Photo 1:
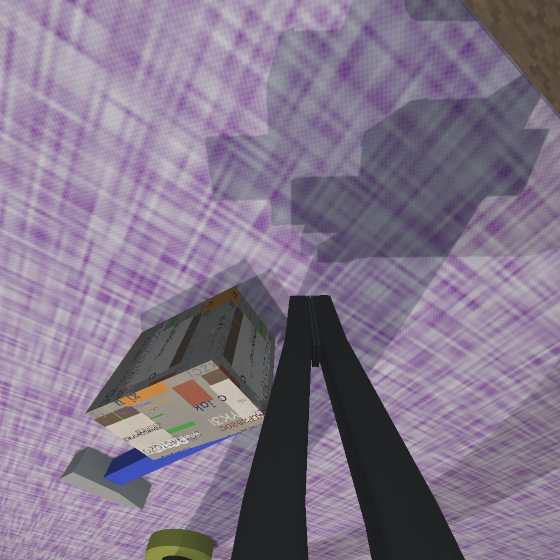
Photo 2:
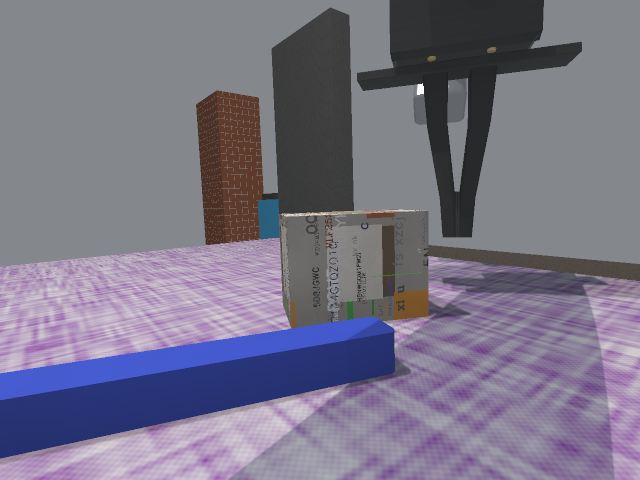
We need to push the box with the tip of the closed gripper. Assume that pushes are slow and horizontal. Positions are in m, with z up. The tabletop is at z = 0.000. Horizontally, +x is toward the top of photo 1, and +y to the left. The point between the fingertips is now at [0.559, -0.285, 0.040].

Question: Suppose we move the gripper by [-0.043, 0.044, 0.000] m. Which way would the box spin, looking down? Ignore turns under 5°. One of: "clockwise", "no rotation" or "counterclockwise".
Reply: no rotation
